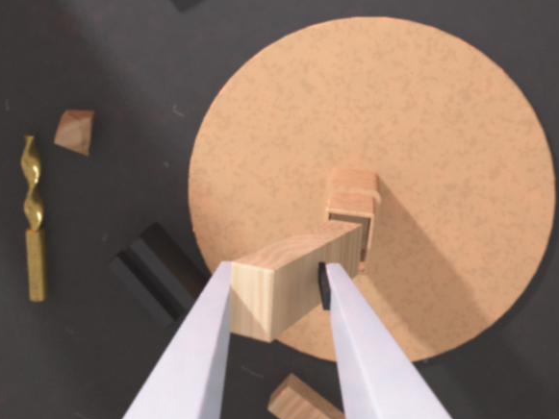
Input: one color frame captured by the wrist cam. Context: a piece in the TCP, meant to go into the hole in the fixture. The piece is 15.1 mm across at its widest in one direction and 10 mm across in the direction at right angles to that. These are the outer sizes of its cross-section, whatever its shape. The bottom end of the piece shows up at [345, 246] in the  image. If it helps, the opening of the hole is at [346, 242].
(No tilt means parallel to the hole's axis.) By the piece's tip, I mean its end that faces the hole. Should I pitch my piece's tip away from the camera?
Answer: No.
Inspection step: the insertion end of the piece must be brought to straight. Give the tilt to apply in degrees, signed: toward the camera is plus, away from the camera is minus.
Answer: 7°
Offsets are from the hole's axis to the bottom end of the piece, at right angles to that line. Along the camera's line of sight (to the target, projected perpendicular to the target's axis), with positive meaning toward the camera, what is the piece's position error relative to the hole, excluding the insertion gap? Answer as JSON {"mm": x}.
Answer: {"mm": 1.2}
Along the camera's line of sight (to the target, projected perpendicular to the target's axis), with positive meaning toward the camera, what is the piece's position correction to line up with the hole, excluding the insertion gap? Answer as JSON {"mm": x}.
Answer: {"mm": -1.2}
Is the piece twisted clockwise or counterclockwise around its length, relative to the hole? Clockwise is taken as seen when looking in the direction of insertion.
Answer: counterclockwise
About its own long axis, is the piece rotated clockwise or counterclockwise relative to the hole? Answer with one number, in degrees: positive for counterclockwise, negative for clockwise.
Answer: 3
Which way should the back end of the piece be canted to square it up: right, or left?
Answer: It should be canted right.
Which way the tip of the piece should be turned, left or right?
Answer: It should be turned to the left.
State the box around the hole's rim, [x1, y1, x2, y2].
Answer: [323, 212, 371, 272]
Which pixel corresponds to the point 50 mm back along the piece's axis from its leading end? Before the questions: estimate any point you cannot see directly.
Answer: [271, 289]
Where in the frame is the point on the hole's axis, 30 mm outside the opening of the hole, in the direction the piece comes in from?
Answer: [342, 282]
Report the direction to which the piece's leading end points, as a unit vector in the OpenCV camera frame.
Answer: [0.45, -0.06, 0.89]
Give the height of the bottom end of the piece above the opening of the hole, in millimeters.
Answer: 6.7 mm
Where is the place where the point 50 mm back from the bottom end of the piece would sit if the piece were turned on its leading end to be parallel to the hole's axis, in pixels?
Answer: [335, 328]
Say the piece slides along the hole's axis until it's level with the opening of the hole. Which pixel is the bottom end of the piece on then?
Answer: [346, 238]
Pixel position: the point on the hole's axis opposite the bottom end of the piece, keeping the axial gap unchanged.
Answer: [346, 250]
